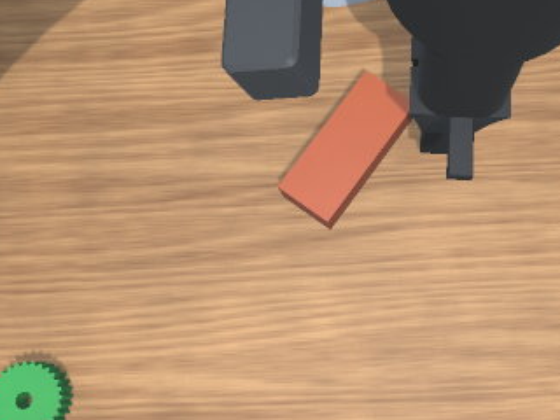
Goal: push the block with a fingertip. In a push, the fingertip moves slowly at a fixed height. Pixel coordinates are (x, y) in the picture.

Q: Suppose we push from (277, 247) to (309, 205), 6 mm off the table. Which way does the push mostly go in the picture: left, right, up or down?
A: up

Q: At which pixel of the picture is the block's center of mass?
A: (348, 150)

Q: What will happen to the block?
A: It slides along with almost no turn.
